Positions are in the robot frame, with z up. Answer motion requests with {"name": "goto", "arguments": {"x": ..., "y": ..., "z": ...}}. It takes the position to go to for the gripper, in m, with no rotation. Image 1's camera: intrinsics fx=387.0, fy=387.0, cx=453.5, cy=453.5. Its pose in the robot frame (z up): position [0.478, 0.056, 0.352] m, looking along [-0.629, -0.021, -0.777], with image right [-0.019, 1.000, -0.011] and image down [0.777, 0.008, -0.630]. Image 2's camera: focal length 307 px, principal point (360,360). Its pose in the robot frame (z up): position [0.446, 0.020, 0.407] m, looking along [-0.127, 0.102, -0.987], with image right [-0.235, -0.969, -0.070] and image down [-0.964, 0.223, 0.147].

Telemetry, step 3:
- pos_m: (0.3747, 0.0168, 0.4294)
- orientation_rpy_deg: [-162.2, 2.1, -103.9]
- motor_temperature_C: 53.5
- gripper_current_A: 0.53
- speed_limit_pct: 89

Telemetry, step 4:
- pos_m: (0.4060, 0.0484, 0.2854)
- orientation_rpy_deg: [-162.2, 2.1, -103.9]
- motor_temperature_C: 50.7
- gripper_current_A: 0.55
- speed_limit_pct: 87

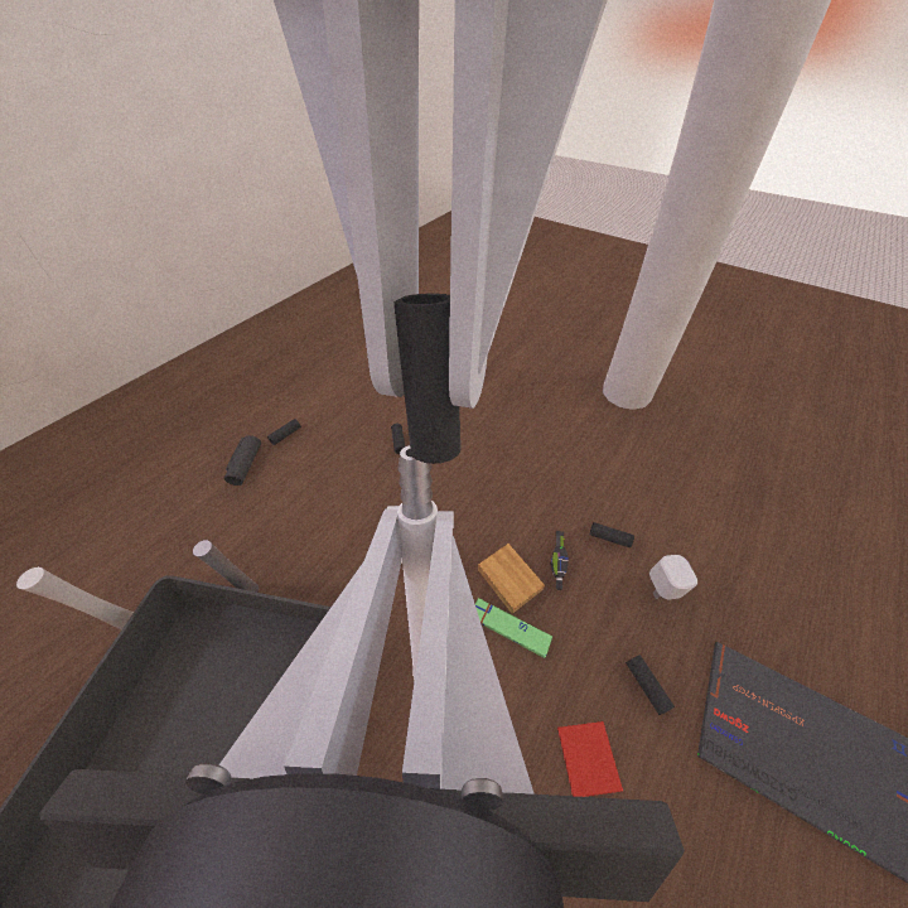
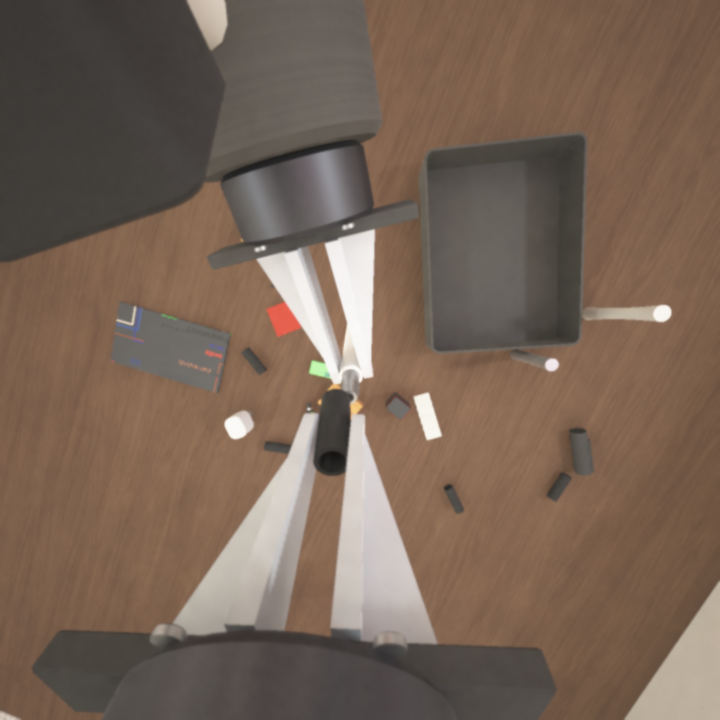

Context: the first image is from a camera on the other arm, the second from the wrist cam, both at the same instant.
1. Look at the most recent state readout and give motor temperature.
50.7 C

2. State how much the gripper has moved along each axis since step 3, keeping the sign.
(0.0313, 0.0316, -0.1440)

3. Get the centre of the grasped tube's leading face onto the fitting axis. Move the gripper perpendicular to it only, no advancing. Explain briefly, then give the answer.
Now at (0.4060, 0.0484, 0.2854)
Move by (-0.0006, -0.0060, -0.0001)
x: 0.4060 - 0.0006 = 0.4054
y: 0.0484 - 0.0060 = 0.0424
z: 0.2854 - 0.0001 = 0.2853
Answer: {"name": "goto", "arguments": {"x": 0.4054, "y": 0.0424, "z": 0.2853}}
